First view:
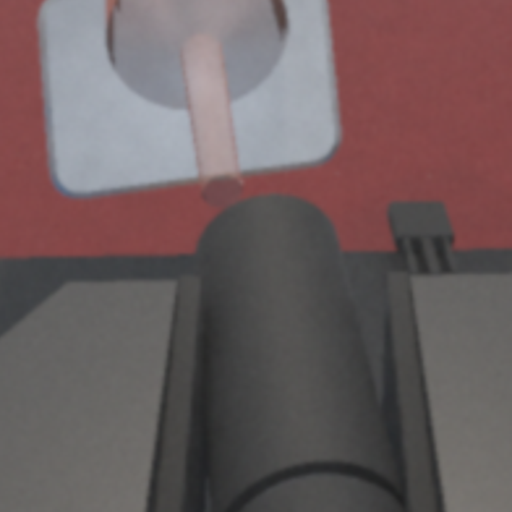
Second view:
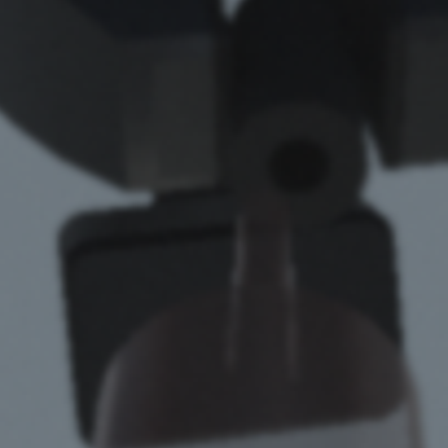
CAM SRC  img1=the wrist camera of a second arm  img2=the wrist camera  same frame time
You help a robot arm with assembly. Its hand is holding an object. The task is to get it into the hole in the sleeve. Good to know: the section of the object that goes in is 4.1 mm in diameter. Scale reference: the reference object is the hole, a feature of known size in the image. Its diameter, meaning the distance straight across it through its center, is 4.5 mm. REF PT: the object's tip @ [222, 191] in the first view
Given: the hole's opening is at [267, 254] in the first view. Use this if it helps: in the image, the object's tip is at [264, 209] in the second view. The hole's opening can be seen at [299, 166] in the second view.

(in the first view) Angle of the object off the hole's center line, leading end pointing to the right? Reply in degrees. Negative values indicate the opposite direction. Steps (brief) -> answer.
Leading end at [222, 191]
20 mm back along its center line: [201, 50]
If it were straight, that would be at [207, 56]
The difference has a component of 5.2 px to the left
At about 10.35 px/mm, that's 5.2 / 10.35 = 0.5 mm
Its tail end leans asin(0.5 / 20) = 1° that way, so its leading end points to the right
Answer: +1
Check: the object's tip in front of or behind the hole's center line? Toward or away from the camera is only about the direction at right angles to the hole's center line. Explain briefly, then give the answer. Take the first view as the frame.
Leading end at [222, 191], hole at [267, 254]
Gap along the axis ≈ 9.5 mm
Pushed straight in, it lands at [231, 278]
Its miss has a component of 17.4 px away from the viewer
Scale that way ≈ 11.19 px/mm
Offset = 17.4 / 11.19 = 1.6 mm
Answer: behind
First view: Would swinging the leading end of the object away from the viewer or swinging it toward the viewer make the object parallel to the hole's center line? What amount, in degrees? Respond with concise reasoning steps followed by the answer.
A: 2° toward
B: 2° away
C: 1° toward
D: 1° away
Leading end at [222, 191]
20 mm back along its center line: [201, 50]
If it were straight, that would be at [207, 56]
The difference has a component of 7.0 px toward the viewer
At about 8.93 px/mm, that's 7.0 / 8.93 = 0.8 mm
Its tail end leans asin(0.8 / 20) = 2° that way, so its leading end points away from the viewer
Answer: A
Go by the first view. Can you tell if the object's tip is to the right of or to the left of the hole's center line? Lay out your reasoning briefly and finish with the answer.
Leading end at [222, 191], hole at [267, 254]
Gap along the axis ≈ 9.5 mm
Pushed straight in, it lands at [231, 278]
Its miss has a component of 38.5 px to the left
Scale that way ≈ 14.05 px/mm
Offset = 38.5 / 14.05 = 2.7 mm
Answer: left
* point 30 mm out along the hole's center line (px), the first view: [232, 35]
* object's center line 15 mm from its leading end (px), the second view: [262, 337]
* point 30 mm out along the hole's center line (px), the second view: [316, 405]
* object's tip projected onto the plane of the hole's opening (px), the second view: [262, 145]
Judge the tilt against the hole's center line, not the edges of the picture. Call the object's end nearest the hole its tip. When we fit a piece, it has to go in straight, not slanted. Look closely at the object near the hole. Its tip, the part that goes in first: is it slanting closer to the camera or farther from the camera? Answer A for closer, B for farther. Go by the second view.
A
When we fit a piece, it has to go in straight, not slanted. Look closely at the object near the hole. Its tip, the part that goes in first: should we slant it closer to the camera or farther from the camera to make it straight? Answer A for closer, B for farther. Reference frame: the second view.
B
